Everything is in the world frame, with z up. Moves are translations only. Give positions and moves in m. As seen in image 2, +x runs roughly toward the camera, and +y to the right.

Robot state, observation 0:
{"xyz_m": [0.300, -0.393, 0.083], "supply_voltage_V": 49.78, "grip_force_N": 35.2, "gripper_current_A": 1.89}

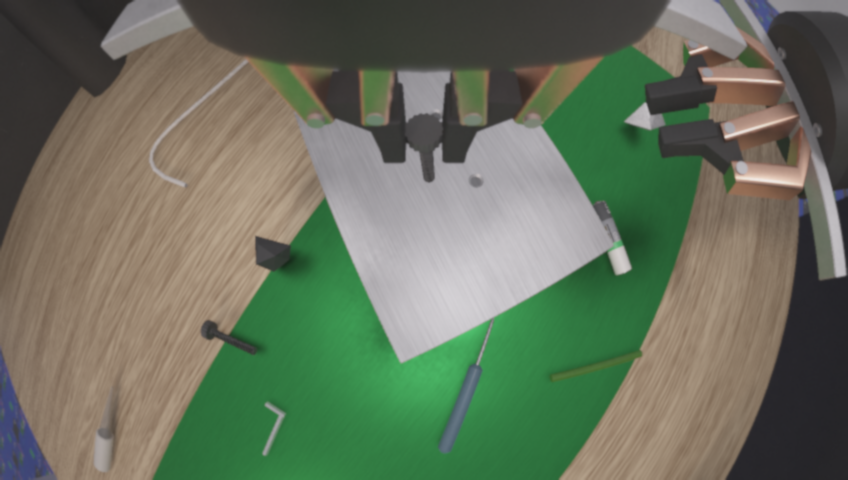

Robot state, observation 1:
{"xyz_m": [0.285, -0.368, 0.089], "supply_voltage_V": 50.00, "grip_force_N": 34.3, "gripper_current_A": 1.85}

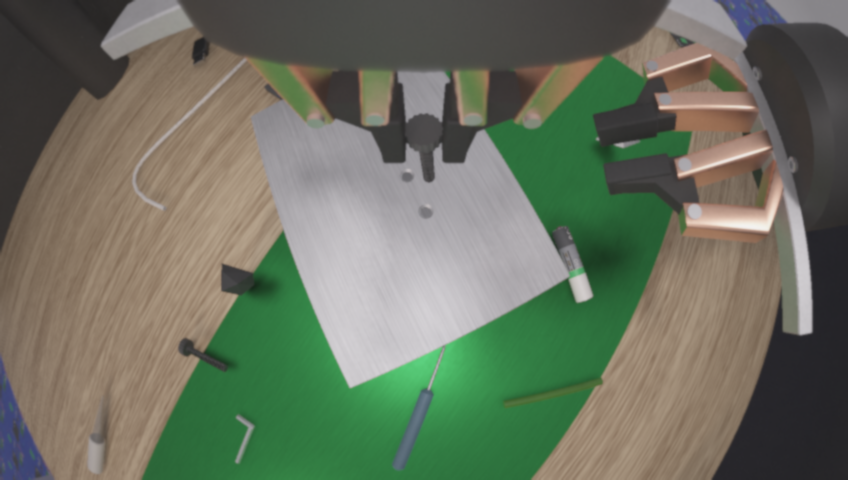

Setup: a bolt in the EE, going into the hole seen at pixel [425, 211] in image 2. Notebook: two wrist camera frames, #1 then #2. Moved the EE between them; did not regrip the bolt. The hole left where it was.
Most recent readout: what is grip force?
34.3 N
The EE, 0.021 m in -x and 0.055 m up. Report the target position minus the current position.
[-0.021, 0.000, 0.055]
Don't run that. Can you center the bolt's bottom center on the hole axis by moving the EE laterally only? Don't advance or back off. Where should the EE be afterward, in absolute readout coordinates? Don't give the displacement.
[0.288, -0.370, 0.089]
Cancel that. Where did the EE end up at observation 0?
[0.300, -0.393, 0.083]
